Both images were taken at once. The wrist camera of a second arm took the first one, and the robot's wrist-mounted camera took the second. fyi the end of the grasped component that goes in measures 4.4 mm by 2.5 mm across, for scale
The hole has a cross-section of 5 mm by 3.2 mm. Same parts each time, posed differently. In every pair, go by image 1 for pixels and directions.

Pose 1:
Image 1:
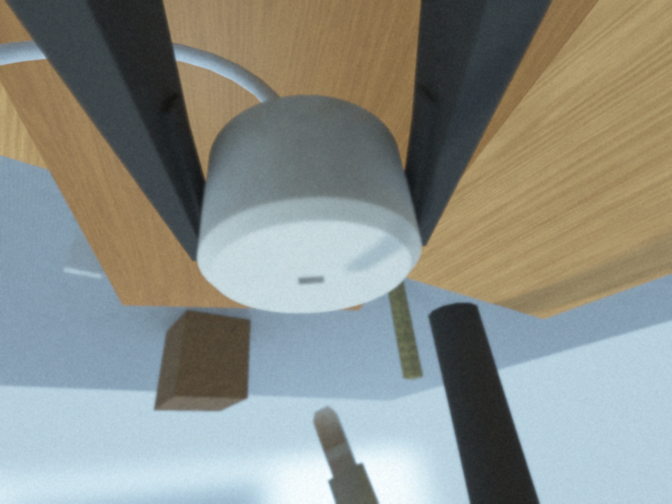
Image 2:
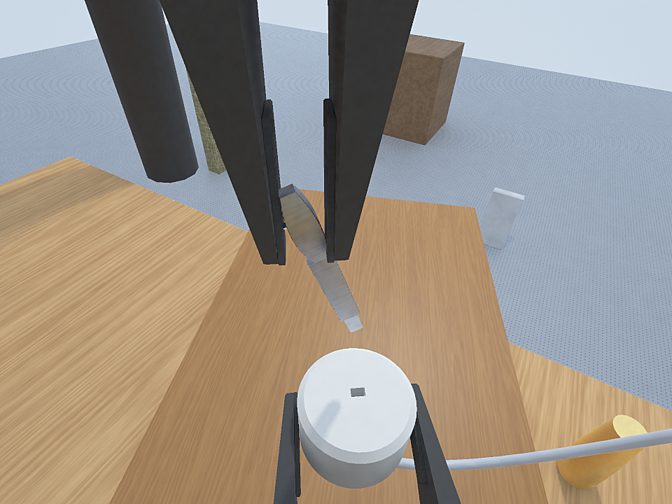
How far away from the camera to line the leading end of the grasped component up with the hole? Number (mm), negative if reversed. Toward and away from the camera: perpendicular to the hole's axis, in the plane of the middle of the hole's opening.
-10.8
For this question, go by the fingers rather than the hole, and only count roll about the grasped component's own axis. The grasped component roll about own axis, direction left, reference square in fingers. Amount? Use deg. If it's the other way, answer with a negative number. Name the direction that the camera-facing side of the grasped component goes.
13.5
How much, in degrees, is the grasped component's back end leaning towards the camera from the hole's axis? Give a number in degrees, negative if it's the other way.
13.2
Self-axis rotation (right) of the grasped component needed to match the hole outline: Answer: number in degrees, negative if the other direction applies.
11.8
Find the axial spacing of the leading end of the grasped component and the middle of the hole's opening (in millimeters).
21.7 mm

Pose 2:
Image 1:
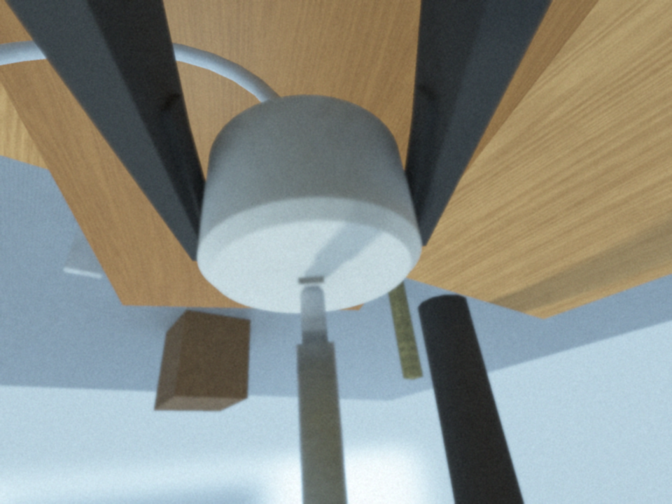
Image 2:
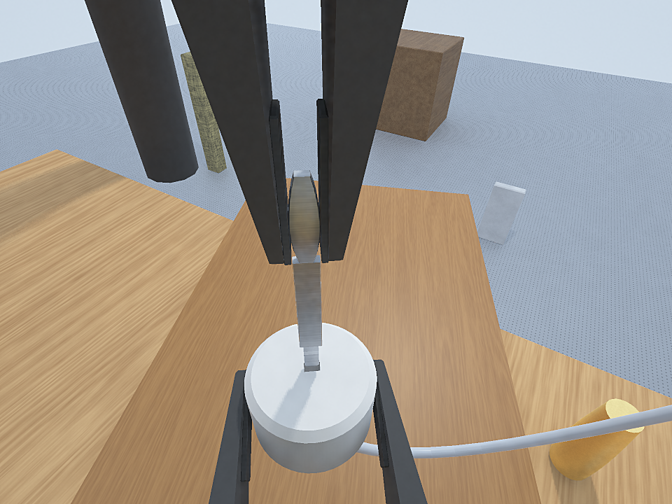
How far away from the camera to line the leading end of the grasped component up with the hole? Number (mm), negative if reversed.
0.0
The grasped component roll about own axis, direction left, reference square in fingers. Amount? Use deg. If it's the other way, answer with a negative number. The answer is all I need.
0.0
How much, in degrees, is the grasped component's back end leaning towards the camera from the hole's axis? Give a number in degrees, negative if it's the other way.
0.0
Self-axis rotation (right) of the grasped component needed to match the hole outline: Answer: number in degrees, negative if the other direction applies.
0.0
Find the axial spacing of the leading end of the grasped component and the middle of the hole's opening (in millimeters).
1.5 mm

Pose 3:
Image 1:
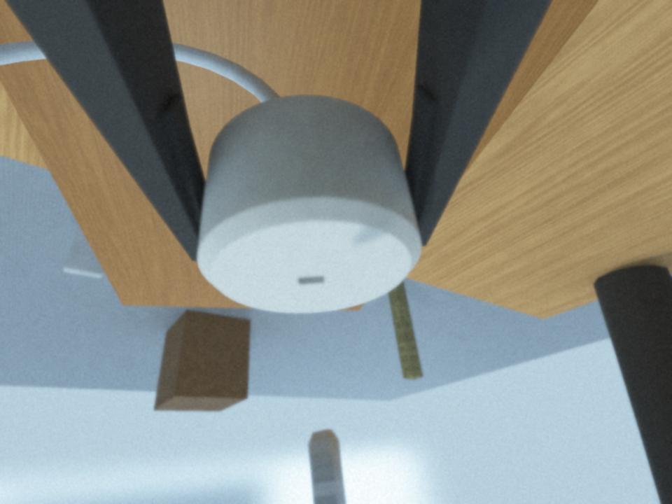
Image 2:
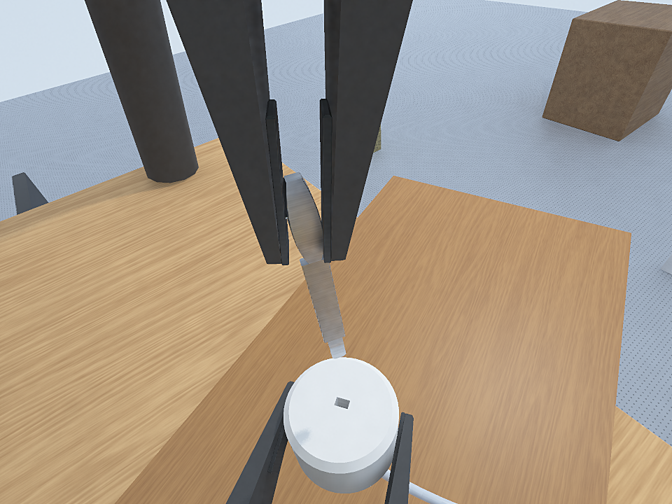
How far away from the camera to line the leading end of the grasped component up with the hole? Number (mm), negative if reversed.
-3.6
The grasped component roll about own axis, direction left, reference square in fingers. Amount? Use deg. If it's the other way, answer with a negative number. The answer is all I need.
10.7
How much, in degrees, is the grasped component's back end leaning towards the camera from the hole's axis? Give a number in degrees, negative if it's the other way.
2.1
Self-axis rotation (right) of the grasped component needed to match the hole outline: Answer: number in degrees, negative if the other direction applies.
34.4
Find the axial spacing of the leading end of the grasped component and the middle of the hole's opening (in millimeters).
25.7 mm

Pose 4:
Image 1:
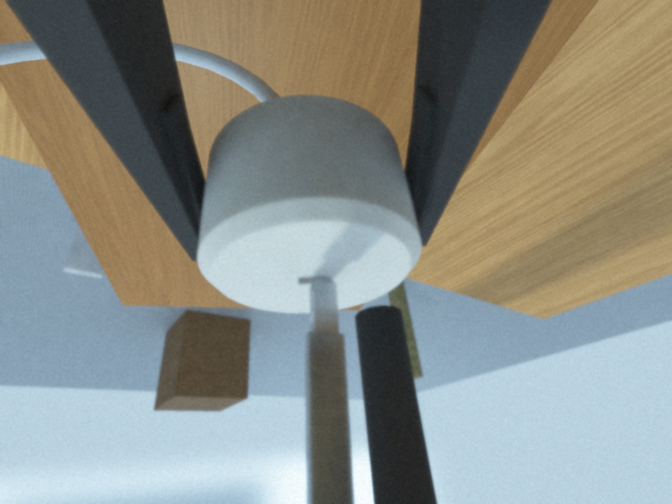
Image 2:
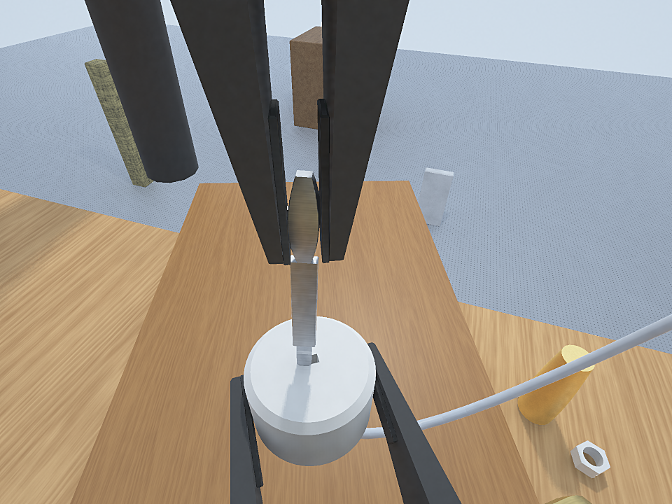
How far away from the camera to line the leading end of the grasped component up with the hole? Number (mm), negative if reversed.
0.9
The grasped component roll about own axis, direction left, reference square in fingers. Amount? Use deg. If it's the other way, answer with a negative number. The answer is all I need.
-7.3
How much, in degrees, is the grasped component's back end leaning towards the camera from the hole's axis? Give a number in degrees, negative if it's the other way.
0.9
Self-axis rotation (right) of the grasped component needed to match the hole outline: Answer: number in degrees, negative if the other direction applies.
-18.9
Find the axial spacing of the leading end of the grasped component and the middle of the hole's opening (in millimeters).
0.2 mm

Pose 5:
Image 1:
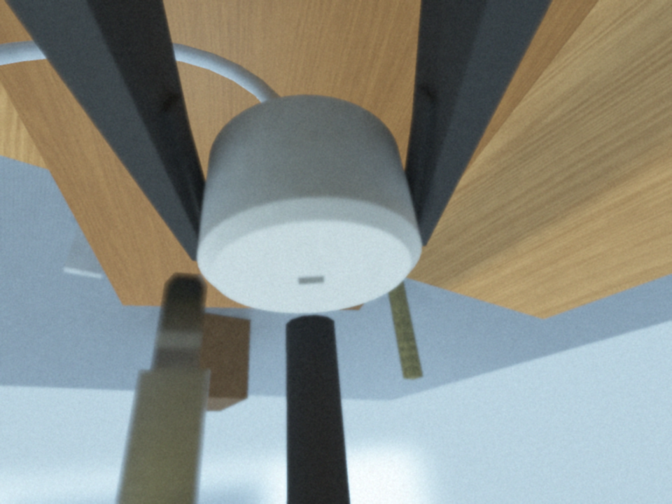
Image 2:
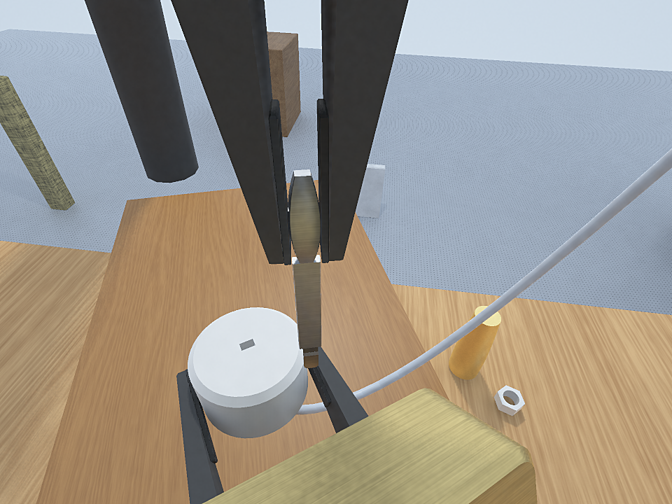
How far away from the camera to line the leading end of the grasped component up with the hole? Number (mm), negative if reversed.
21.6
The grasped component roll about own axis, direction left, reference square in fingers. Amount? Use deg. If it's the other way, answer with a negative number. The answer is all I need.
3.6
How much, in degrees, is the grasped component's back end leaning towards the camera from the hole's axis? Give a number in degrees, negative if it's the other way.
-0.3
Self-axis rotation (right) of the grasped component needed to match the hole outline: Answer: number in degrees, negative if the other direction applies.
-18.8
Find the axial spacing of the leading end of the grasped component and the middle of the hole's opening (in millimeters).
10.0 mm

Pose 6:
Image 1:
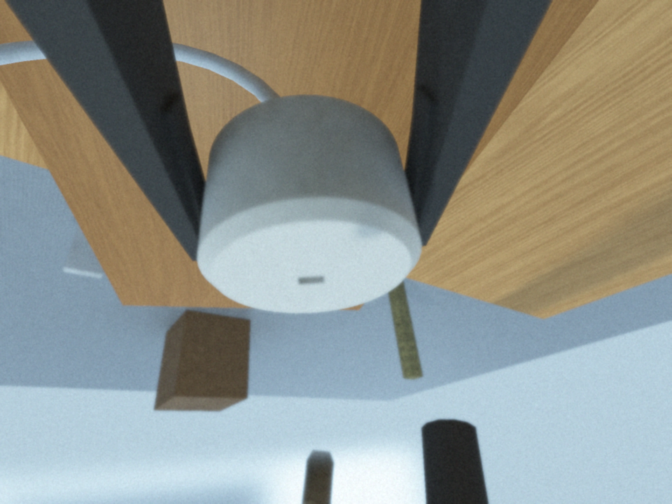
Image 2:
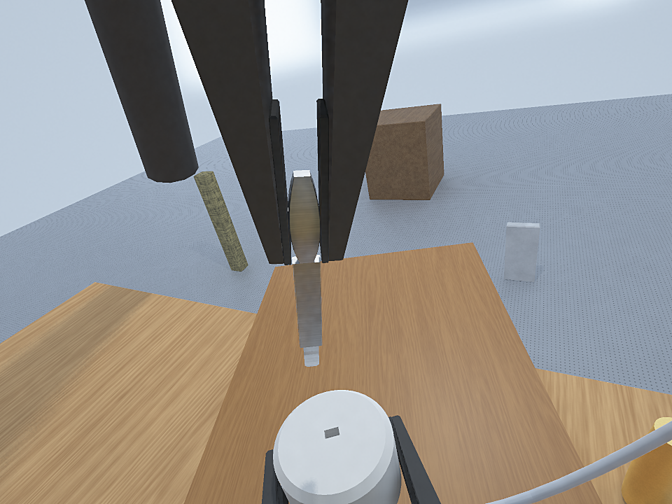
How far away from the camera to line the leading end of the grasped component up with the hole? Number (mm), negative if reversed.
-4.0
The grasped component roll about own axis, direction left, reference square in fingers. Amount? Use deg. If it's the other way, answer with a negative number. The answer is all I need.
2.1
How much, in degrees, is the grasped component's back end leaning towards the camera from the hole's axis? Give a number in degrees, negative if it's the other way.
13.3
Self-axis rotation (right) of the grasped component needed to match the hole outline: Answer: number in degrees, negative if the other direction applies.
-2.5
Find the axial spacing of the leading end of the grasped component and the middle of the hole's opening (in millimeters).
28.7 mm
